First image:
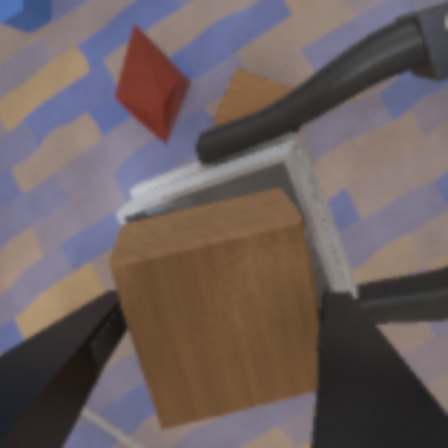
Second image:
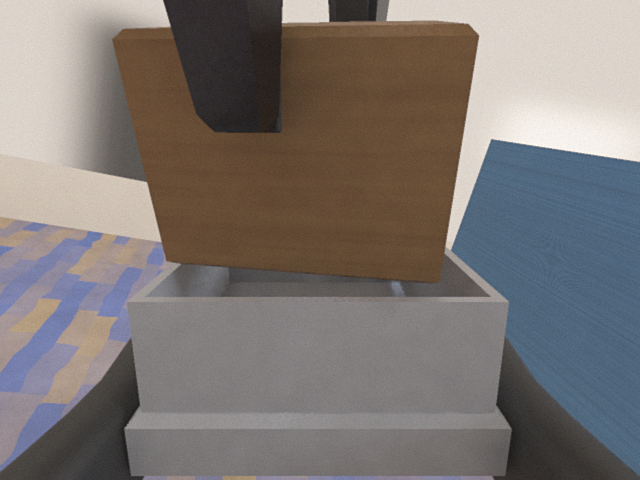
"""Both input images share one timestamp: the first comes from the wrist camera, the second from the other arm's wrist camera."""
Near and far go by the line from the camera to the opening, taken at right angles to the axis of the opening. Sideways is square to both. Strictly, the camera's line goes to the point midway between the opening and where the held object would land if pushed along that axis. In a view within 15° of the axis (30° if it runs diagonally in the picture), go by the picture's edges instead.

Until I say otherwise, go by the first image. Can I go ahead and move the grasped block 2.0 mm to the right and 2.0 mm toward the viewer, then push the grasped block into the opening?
No. Swing the grasped block's back end 11° to the left and 10° away from the viewer, pivoting on its leading end. Twist it 9° anticlockwise, as seen from its back end. Then make that move, and slide it straight in.

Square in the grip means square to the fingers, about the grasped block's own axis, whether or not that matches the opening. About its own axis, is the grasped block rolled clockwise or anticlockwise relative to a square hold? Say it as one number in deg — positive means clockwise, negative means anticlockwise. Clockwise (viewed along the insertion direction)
-9
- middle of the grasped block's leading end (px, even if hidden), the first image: (218, 280)
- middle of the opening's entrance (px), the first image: (233, 268)
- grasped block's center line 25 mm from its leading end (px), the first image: (225, 322)
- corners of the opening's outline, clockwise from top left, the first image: (123, 217), (284, 161), (342, 319), (190, 362)
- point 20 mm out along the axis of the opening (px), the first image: (217, 305)
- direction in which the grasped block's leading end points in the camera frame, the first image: [-0.26, -0.33, 0.91]
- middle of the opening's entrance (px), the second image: (318, 249)
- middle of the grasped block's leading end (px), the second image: (318, 216)
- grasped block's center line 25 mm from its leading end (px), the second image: (315, 57)
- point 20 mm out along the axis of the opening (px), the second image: (318, 126)
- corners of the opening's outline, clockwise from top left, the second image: (144, 296), (225, 223), (412, 223), (491, 296)
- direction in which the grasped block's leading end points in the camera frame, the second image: [0.02, 0.87, 0.49]
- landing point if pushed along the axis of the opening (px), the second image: (318, 244)
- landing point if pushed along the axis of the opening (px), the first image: (222, 272)
